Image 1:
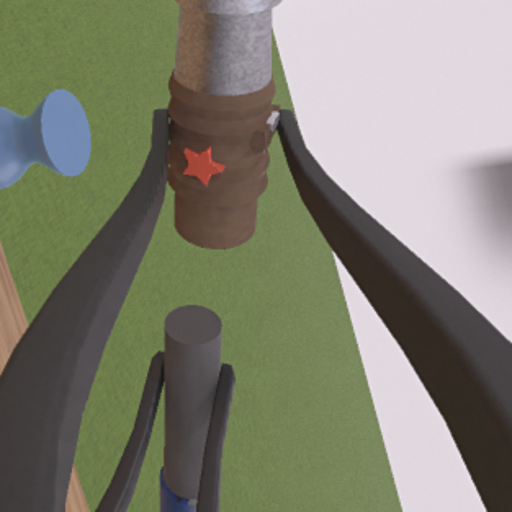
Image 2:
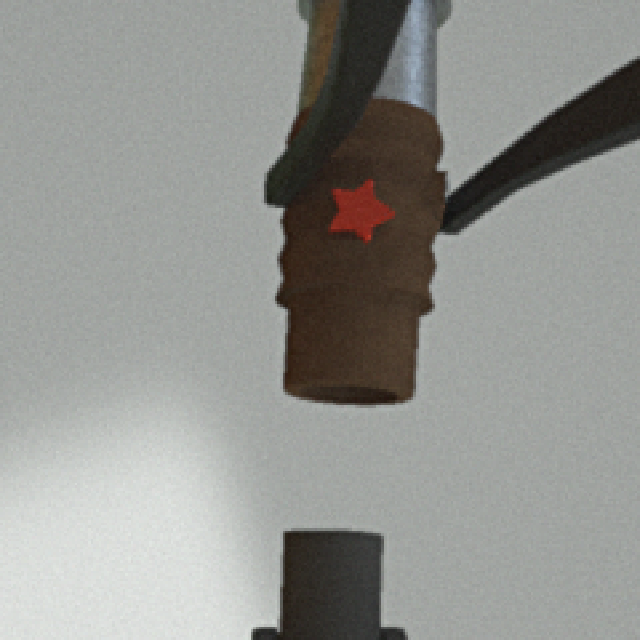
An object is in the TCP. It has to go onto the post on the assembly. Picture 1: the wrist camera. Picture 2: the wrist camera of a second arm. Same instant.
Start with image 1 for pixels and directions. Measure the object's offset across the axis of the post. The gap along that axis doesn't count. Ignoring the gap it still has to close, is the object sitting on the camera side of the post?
No
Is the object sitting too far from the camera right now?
Yes
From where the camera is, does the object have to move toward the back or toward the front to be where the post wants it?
front
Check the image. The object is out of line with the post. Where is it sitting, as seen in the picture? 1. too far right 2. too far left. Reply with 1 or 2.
1
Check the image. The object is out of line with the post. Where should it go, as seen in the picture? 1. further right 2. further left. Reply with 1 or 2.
2
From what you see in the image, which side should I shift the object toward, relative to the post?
The left
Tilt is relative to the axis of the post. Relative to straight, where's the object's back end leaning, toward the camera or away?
It's leaning toward the camera.
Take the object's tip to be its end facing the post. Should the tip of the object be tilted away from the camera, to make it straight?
No
